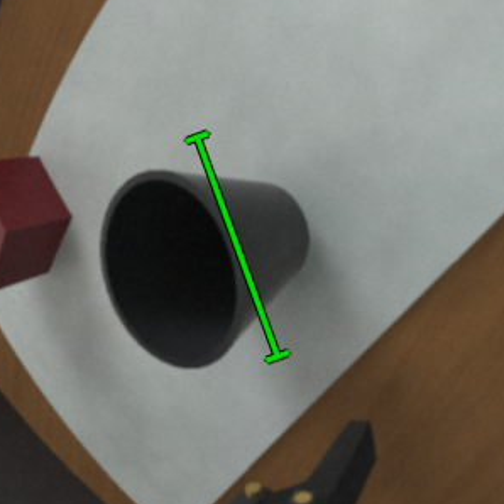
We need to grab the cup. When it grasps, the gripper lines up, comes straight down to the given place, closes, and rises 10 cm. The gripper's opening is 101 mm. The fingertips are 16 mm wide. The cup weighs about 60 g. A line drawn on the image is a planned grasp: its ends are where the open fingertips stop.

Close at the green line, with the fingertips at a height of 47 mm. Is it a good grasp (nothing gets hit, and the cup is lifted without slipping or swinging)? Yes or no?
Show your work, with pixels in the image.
Open fingertips: (197, 137) and (277, 356)
Way in: clear.
The fingers overlap it by 34 mm from their tips.
Width at the pads: 76 mm
Once gripped, the pads press on it about 10° from head-on.
Weight: about 60 g
Center of mass: (223, 250), 12 mm horizontally from the middle of where it's gripped
The pads can hold that.
Answer: Yes
